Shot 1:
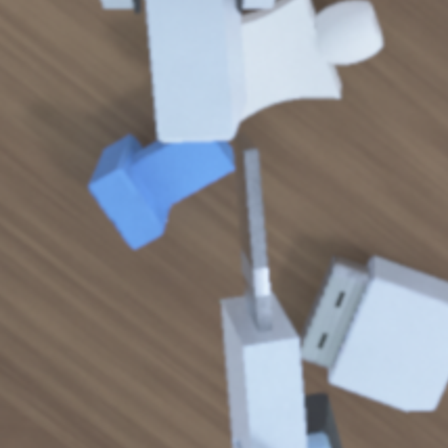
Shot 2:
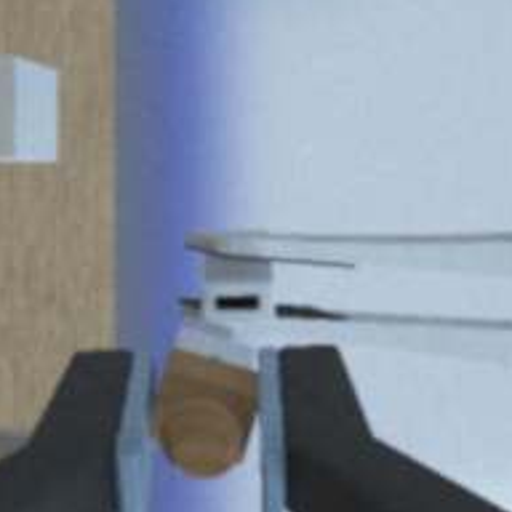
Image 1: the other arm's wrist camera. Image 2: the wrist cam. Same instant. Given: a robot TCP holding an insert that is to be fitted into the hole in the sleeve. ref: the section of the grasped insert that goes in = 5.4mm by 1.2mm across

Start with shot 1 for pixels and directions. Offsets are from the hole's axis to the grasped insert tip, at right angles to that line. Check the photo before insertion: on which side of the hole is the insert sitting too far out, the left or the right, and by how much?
The right, 3.1 mm
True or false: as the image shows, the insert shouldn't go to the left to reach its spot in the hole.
False
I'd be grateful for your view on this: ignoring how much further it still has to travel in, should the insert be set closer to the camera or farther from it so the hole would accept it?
closer
